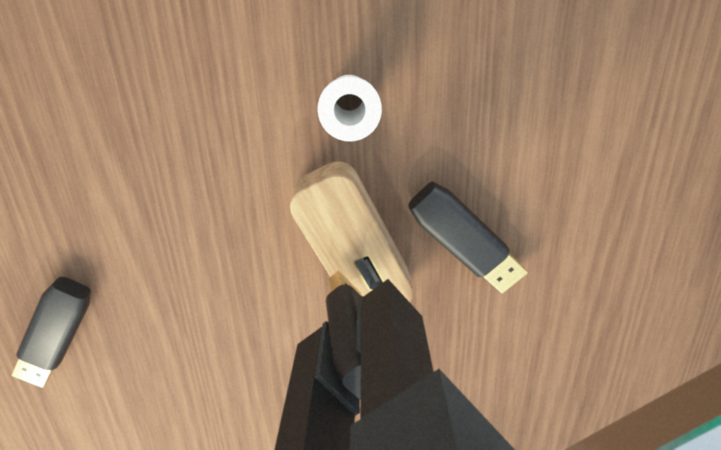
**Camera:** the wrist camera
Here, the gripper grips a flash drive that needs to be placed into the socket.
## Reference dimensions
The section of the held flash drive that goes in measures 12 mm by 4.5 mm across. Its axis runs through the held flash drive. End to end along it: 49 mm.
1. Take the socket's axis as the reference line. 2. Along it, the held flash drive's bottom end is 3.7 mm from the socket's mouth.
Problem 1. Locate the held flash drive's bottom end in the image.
(344, 285)

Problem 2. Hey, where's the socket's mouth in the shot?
(369, 273)

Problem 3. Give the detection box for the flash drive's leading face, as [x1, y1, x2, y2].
[328, 269, 361, 300]

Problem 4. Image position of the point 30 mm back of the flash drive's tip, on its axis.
(356, 338)

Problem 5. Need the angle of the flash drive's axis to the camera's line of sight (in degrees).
30 degrees

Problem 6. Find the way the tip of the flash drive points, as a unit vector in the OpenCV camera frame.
[-0.13, -0.37, 0.92]

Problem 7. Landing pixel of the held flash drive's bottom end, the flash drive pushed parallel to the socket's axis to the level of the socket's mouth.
(344, 279)

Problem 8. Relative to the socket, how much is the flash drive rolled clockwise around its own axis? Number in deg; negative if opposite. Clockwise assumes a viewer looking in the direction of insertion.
-13

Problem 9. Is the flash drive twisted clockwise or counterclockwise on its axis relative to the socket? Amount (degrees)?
counterclockwise, 13 degrees

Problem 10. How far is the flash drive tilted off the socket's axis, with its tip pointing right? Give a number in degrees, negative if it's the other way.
-6

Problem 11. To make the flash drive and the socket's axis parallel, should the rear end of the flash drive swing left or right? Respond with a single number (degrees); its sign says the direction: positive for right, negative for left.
-6

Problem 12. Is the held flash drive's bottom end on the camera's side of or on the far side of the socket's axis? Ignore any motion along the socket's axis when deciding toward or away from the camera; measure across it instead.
far side

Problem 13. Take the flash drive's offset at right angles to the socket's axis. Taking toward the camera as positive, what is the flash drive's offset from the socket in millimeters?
-2.2 mm

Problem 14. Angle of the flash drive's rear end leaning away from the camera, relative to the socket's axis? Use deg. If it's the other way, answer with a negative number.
-3

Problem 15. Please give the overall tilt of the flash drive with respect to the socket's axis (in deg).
7 degrees
